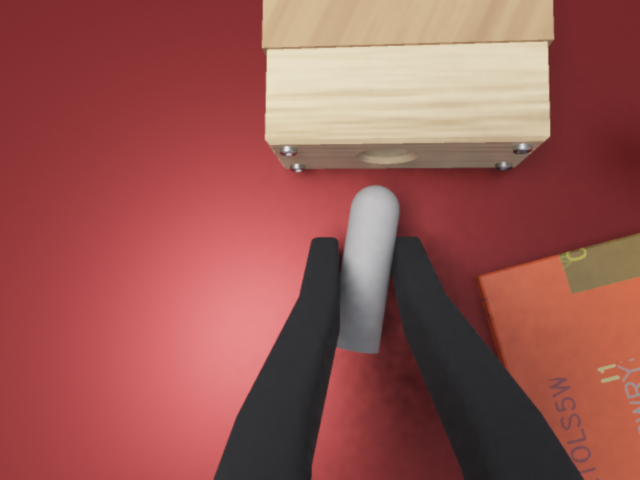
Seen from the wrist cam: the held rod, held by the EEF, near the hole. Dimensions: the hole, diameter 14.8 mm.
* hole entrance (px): (386, 156)
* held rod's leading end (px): (378, 186)
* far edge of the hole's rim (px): (386, 162)
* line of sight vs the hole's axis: 75.7 degrees
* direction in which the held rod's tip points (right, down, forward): [0.16, -0.98, 0.07]
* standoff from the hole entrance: 9.0 mm
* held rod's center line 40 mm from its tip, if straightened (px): (378, 327)
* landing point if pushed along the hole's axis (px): (378, 155)
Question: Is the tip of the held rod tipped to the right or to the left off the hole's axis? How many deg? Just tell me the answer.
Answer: right, 8.5 degrees
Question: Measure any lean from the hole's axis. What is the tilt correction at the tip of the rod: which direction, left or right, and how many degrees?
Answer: Left, 8.5°
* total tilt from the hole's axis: 8.5 degrees
